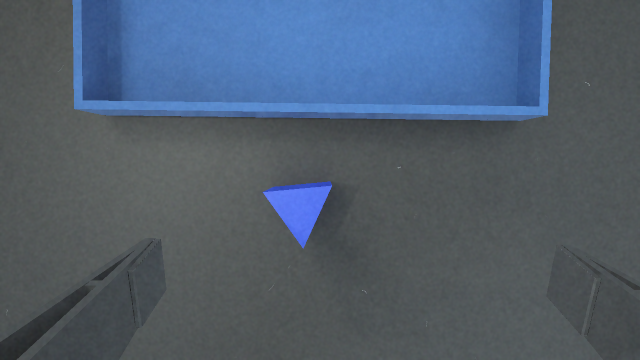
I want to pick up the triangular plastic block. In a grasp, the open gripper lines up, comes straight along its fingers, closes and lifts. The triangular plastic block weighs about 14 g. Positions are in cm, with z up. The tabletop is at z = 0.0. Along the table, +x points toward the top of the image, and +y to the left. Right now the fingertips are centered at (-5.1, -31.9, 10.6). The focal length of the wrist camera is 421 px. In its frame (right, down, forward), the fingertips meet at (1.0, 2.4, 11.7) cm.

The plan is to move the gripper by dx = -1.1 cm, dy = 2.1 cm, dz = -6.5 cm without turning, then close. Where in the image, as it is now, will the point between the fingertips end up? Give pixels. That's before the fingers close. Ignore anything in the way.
(296, 254)

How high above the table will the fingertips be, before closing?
4.1 cm

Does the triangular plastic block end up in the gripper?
No

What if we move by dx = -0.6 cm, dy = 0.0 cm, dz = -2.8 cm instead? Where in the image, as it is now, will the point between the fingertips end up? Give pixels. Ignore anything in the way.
(350, 264)

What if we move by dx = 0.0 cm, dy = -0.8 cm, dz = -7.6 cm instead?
(360, 225)
